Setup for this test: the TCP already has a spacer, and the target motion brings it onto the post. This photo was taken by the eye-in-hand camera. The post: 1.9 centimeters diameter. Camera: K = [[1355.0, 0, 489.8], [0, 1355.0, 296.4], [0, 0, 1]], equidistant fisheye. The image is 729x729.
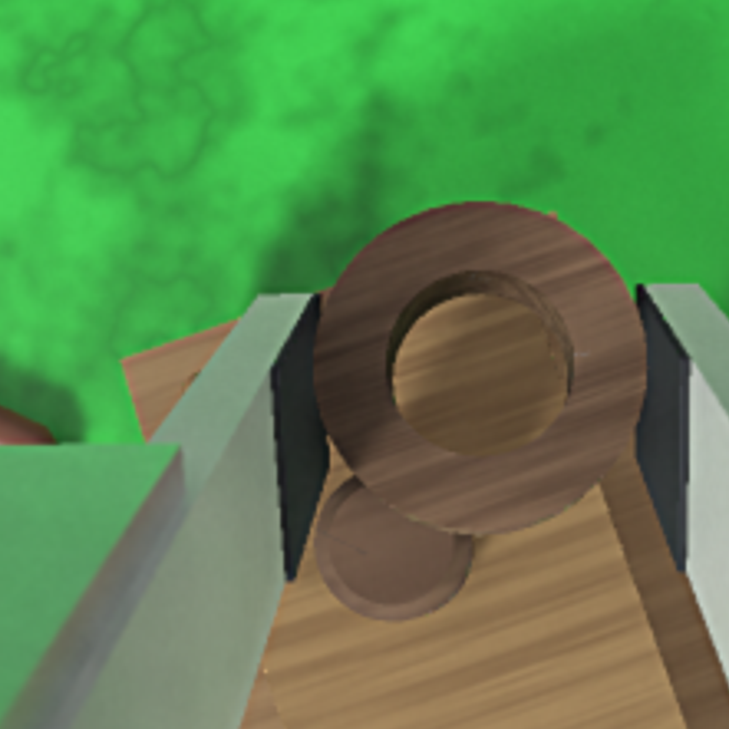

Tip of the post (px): (391, 542)
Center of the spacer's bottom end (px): (480, 379)
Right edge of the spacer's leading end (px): (635, 379)
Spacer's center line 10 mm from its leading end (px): (480, 365)
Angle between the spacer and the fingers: 24.2°
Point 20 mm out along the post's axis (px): (377, 535)
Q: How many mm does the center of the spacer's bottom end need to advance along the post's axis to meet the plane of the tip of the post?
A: Hard to tell from nearly end-on: probably 0 to 16 mm. A side view would settle it.
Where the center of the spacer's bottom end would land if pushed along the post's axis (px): (480, 390)
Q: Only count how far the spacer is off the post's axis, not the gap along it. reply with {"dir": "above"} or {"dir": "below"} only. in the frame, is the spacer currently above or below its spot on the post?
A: {"dir": "above"}
